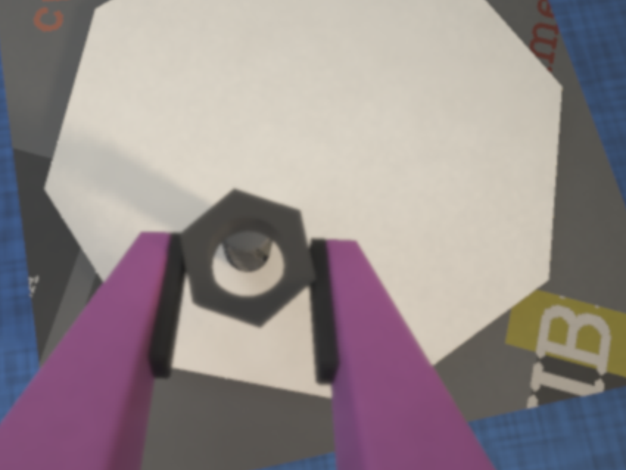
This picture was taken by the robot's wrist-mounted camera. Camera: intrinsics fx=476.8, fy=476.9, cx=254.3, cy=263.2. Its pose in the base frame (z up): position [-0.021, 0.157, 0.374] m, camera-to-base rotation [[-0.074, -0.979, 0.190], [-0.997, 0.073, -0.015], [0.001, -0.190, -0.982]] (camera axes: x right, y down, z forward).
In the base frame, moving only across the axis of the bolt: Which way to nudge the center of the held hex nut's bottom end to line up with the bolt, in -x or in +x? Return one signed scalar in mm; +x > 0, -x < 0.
9.1
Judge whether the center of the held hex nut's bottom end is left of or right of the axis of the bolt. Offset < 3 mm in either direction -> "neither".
neither
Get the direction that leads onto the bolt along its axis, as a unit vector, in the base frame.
[0.00, 0.00, -1.00]
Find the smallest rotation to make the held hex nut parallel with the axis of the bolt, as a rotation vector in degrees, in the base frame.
[0, 2, 0]
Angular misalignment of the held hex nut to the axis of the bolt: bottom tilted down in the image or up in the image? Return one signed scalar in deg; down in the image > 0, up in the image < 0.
-2
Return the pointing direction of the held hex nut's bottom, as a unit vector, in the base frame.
[0.03, 0.00, -1.00]
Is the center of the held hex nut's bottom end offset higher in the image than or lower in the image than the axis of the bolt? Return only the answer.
lower
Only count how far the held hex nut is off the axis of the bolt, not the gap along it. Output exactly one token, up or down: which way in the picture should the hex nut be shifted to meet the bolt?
up
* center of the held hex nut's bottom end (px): (248, 265)
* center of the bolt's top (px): (246, 223)
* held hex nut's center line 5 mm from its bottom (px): (247, 260)
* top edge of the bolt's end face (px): (246, 196)
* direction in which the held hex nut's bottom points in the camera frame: [0.00, 0.16, 0.99]
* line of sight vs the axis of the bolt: 16°
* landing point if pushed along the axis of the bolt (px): (248, 276)
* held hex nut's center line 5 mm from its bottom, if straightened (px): (247, 259)
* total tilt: 2°
